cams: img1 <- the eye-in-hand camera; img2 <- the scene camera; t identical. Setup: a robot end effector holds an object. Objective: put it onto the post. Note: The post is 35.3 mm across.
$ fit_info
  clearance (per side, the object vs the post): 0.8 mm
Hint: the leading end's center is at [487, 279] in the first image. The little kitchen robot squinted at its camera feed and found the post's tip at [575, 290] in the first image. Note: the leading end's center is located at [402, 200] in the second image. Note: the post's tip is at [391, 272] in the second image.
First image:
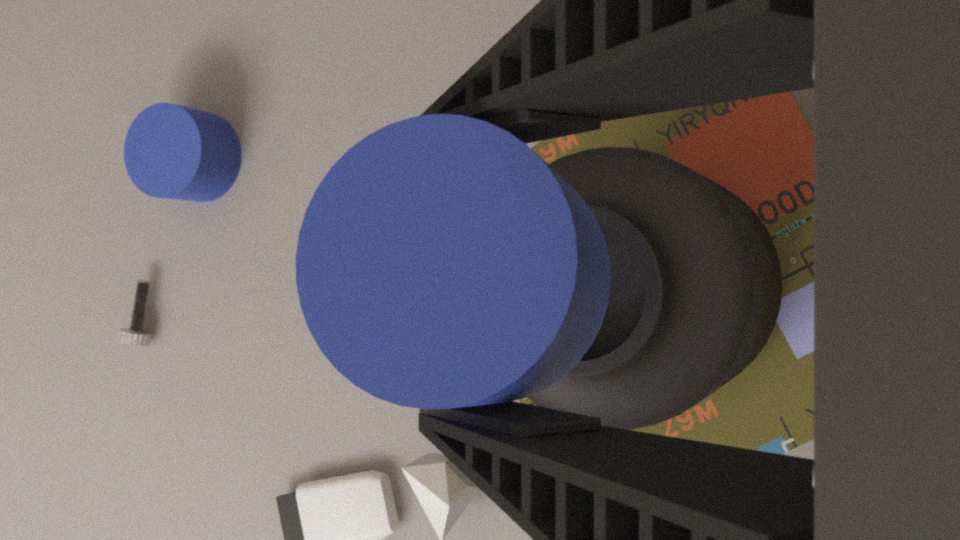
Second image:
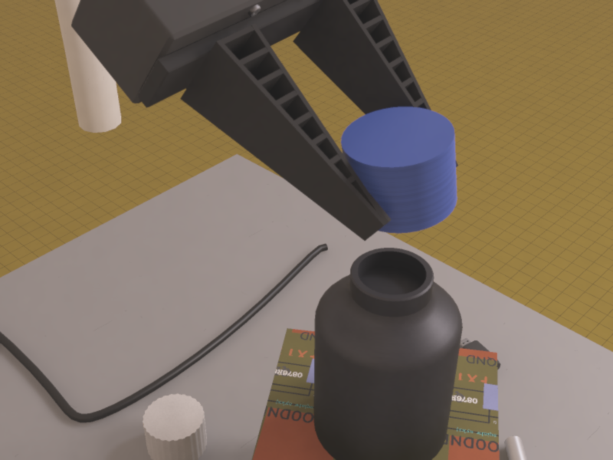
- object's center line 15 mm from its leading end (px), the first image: [461, 270]
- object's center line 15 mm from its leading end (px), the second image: [400, 168]
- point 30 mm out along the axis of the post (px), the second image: [396, 214]
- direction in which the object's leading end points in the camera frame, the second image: [0.14, 0.79, 0.60]
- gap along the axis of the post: 39.6 mm
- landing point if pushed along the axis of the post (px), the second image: [396, 278]
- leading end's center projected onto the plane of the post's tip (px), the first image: [557, 278]
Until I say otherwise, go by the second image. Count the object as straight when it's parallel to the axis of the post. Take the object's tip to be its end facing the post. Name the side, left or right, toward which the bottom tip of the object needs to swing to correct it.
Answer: left
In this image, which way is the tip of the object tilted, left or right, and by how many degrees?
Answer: Right, 8 degrees
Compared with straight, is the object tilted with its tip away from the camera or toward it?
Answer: It's tilted with its tip away from the camera.
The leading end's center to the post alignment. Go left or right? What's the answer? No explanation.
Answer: left
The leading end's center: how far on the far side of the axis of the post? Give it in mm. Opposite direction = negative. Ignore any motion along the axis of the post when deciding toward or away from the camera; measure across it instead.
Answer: -4.0
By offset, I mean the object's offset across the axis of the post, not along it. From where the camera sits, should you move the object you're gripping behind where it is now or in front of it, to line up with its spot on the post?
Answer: Behind
